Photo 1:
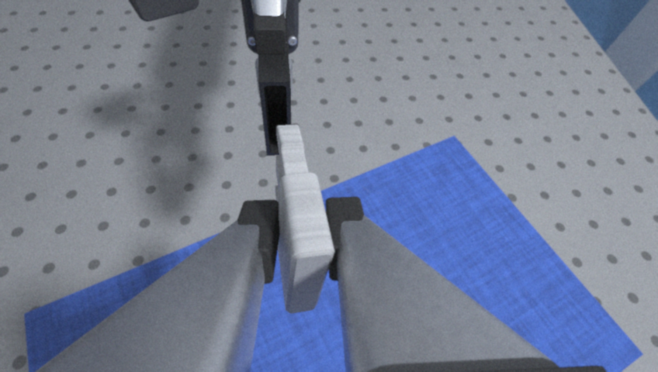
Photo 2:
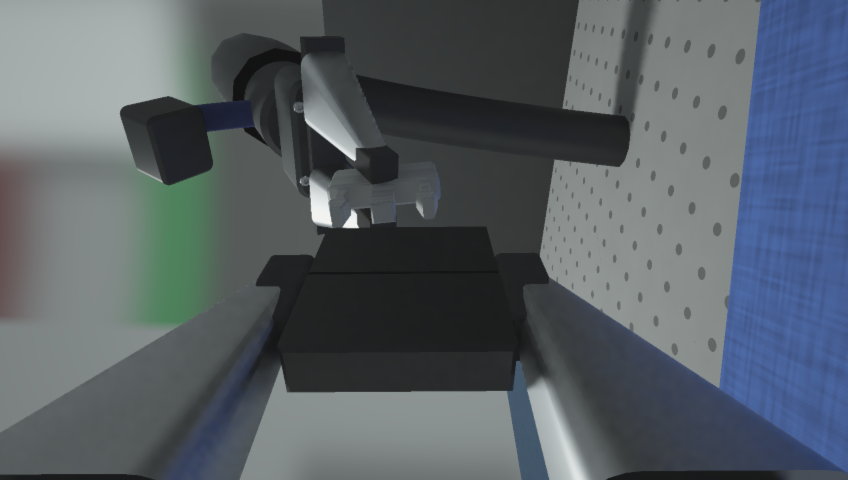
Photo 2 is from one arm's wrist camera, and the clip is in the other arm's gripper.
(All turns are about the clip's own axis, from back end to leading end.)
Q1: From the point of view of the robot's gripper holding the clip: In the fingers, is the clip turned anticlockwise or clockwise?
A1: clockwise
